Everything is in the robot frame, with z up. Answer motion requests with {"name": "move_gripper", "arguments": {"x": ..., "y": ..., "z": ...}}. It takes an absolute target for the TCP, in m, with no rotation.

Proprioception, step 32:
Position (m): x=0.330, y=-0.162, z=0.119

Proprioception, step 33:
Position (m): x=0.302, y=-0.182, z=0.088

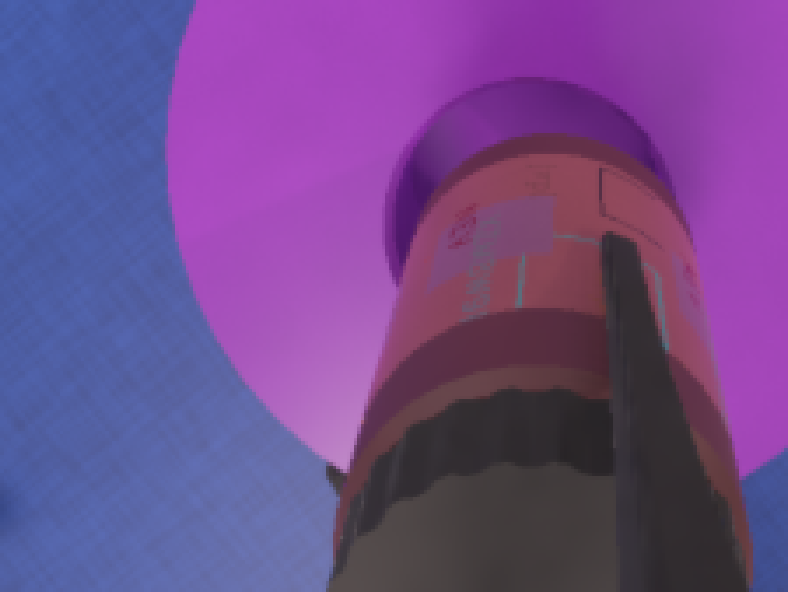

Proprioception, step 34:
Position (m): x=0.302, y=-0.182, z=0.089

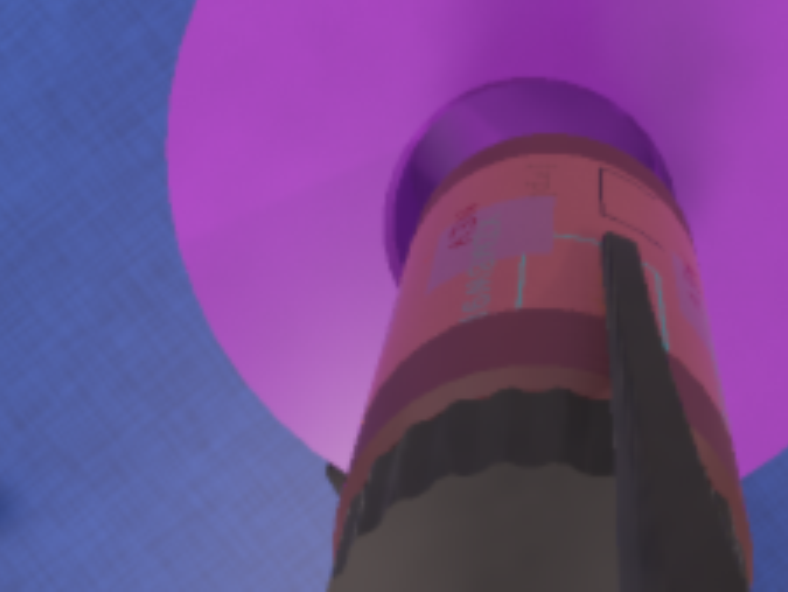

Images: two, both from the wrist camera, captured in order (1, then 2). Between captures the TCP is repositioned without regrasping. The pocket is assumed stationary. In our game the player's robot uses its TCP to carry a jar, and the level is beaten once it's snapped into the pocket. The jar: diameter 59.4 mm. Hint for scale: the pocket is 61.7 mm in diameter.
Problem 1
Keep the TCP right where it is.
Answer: {"name": "move_gripper", "arguments": {"x": 0.302, "y": -0.182, "z": 0.089}}

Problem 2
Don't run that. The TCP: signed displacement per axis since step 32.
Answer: x=-0.028, y=-0.020, z=-0.030
